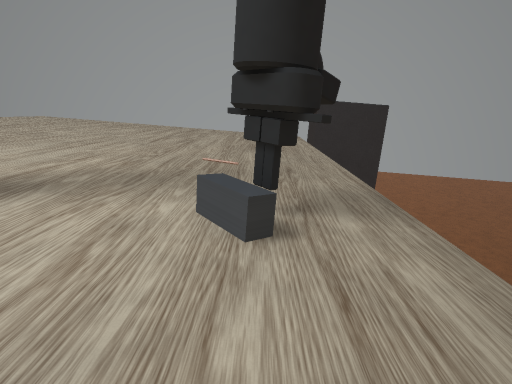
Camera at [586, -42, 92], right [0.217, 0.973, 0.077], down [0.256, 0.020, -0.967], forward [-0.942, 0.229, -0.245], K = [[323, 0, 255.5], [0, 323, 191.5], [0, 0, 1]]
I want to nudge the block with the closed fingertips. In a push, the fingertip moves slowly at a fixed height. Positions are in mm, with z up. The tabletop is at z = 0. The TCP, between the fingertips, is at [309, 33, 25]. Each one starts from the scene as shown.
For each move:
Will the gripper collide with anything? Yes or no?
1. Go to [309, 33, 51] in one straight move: No
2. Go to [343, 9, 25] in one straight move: Yes
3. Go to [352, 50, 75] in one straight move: No
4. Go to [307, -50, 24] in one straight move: Yes
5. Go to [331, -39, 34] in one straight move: Yes
